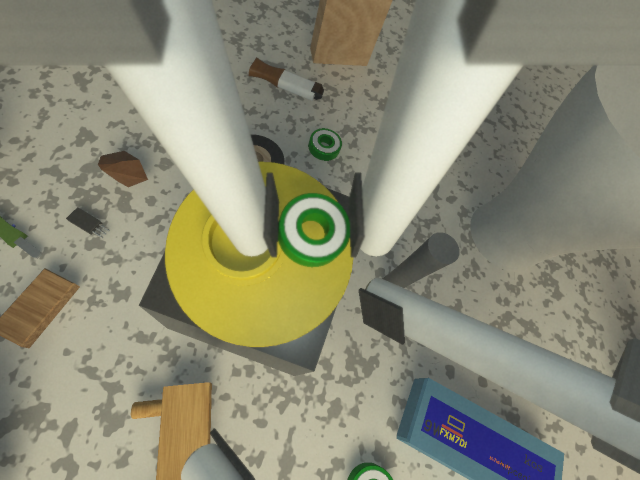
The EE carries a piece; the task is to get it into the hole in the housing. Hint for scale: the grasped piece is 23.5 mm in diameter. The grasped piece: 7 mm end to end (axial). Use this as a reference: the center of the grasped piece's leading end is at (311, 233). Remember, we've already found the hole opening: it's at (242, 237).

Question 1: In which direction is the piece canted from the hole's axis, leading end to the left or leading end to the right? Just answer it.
left
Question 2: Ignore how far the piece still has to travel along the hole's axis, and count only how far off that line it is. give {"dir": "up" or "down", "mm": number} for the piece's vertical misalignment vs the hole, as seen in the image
{"dir": "up", "mm": 0.6}
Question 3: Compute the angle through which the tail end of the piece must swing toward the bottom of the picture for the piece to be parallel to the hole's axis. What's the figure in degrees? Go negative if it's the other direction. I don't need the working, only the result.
7
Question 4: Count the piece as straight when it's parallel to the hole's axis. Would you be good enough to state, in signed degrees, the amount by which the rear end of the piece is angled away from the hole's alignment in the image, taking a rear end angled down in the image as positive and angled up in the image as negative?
-7°
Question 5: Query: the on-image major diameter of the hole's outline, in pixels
68
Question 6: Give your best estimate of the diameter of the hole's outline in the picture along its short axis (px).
65
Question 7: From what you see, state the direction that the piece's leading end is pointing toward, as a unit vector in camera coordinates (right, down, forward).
[-0.19, 0.32, 0.93]
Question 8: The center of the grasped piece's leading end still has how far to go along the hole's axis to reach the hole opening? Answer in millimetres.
Unclear from nearly end-on: probably 0 to 13 mm. A side view would settle it.
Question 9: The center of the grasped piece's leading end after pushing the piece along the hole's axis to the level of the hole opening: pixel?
(309, 237)
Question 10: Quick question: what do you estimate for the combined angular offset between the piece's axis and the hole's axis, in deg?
8
